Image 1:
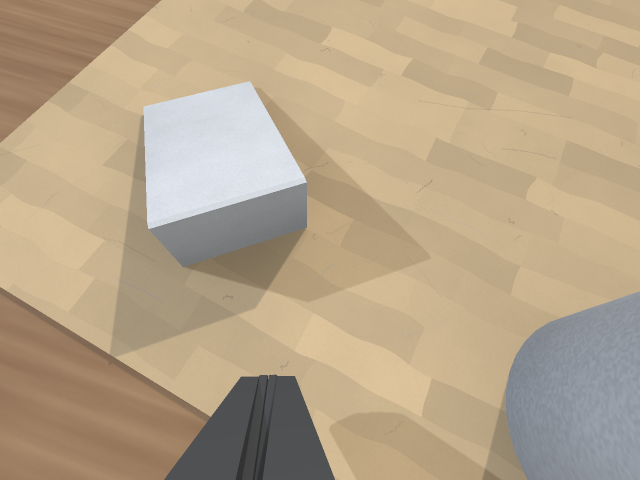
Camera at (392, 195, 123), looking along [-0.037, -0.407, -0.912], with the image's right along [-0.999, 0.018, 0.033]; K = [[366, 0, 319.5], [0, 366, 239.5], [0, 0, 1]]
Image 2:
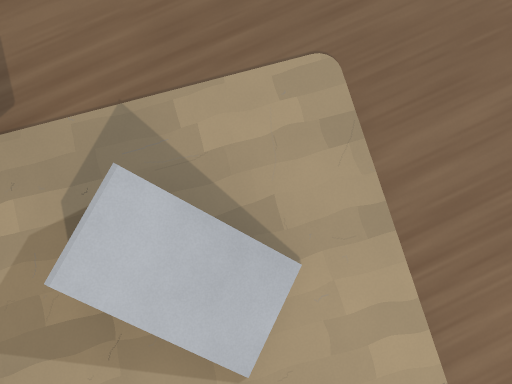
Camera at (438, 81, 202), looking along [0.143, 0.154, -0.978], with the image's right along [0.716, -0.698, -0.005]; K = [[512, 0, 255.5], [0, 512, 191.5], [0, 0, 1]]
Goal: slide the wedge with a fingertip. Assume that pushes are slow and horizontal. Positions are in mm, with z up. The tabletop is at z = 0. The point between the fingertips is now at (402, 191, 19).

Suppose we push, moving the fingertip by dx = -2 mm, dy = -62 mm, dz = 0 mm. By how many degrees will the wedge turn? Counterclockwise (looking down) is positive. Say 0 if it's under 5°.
13
